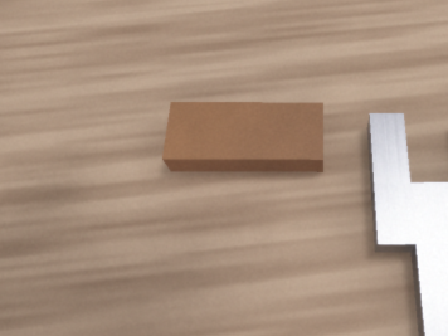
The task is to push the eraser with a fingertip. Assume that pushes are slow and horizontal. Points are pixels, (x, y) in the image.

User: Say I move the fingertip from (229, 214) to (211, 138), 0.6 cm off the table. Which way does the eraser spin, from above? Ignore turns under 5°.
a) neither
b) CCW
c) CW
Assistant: c
